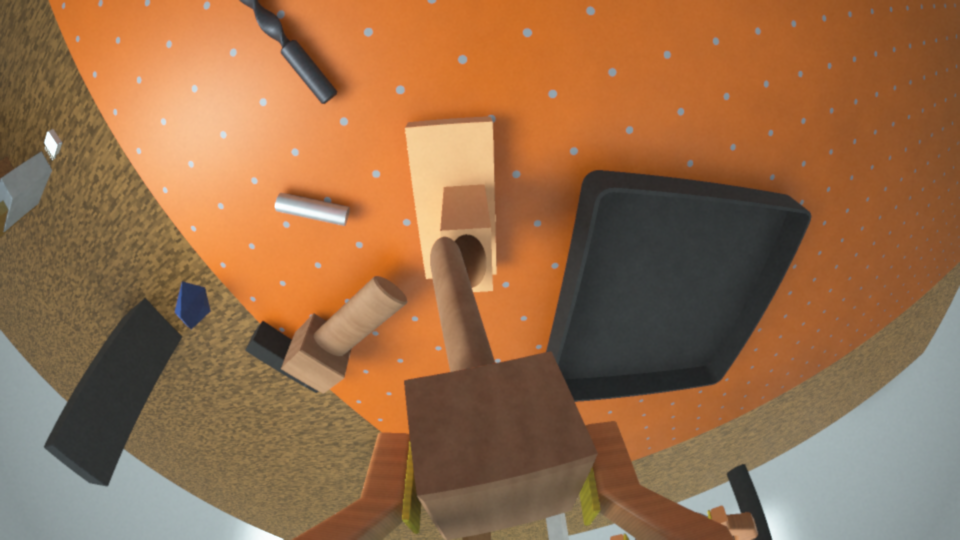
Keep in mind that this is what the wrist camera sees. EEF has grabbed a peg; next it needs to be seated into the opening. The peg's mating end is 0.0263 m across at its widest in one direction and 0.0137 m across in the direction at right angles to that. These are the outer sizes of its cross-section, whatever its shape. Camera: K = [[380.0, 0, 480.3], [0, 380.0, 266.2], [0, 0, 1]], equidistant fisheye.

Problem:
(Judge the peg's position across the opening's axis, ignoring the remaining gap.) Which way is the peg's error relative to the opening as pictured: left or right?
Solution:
Left

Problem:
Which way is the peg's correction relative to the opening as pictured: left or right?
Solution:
Right

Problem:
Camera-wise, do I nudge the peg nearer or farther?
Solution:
farther

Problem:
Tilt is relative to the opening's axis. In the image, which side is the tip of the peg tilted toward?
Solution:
Left
